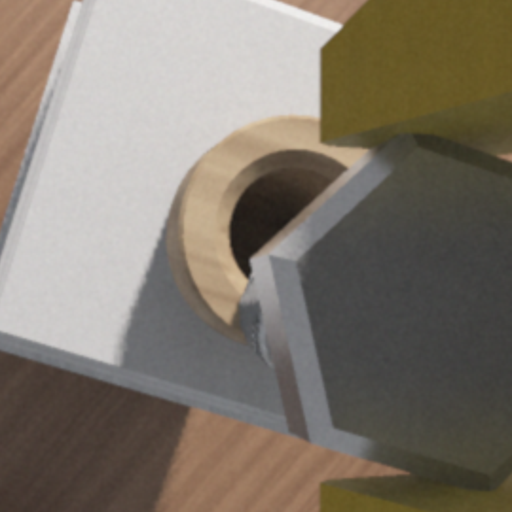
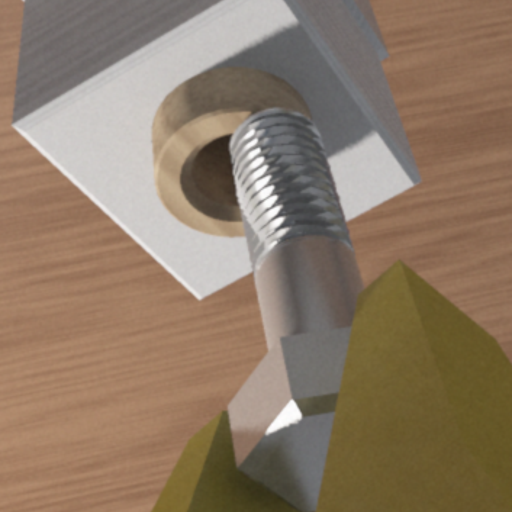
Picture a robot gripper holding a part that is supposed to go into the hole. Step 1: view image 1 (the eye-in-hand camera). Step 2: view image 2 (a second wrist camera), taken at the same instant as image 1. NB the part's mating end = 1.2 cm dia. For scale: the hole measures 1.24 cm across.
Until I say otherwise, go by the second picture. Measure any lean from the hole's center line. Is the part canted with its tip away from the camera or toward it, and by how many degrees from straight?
Tip toward the camera, 2°

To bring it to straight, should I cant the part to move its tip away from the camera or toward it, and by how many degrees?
Tip away from the camera, 2°

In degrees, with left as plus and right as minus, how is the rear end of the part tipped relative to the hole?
-2°

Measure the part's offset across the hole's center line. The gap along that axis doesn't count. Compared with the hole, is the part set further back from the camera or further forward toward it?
Further forward

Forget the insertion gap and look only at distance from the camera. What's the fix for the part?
Move it away from the camera.
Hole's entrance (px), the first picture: [297, 233]
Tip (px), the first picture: [302, 312]
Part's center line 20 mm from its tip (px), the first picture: [348, 312]
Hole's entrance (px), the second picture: [240, 177]
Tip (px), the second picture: [275, 142]
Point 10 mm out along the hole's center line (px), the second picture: [247, 228]
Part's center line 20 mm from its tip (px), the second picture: [301, 252]
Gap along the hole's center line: 0.4 mm
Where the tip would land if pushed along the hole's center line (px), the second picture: [274, 141]
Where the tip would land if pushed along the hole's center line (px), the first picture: [301, 312]
